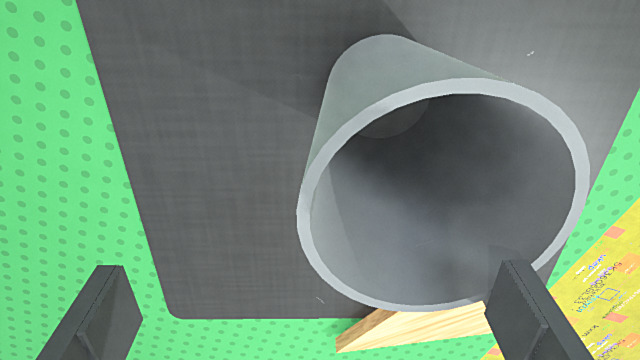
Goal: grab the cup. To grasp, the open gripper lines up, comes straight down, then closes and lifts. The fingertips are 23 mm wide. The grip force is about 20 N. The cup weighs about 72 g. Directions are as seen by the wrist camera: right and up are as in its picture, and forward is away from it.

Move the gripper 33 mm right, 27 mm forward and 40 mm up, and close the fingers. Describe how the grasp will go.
It's held firmly, and lifts cleanly.

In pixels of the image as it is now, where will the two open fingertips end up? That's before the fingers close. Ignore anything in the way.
(259, 161) and (547, 159)

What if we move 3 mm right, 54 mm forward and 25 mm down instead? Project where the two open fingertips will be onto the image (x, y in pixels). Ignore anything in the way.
(200, 314) and (443, 310)

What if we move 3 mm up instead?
(134, 281) and (491, 276)
